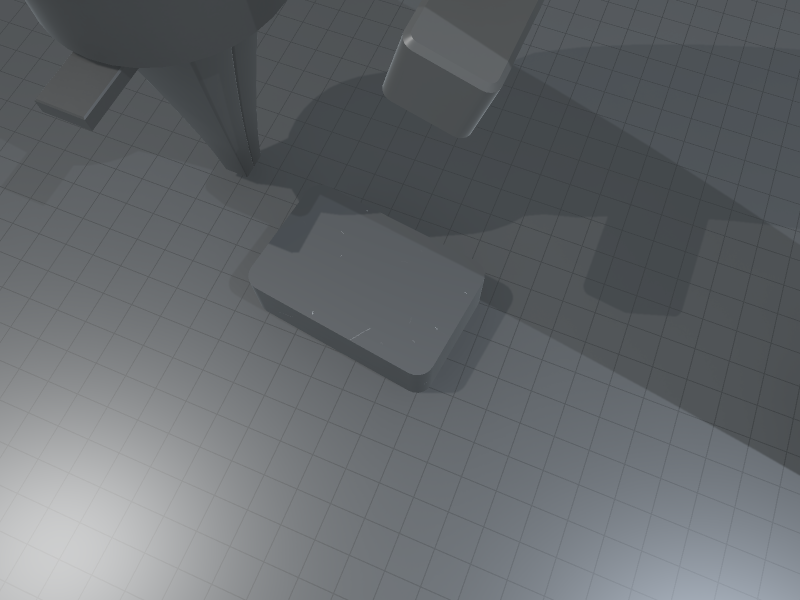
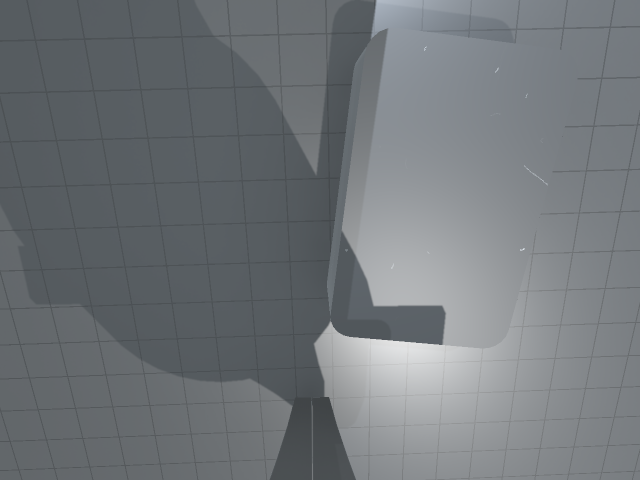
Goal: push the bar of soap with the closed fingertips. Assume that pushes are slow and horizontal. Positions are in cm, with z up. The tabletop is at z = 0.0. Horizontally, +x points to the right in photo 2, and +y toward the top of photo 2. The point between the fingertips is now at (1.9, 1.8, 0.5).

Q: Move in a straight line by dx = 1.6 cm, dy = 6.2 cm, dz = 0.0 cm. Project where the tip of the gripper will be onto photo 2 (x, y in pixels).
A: (359, 246)

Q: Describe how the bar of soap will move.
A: It slides, and turns clockwise by about 10° (seen from above).

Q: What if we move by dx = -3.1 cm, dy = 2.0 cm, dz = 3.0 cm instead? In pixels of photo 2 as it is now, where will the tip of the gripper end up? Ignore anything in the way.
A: (199, 423)

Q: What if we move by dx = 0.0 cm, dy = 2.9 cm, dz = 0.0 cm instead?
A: (311, 336)

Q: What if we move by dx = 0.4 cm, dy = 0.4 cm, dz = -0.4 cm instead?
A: (322, 391)
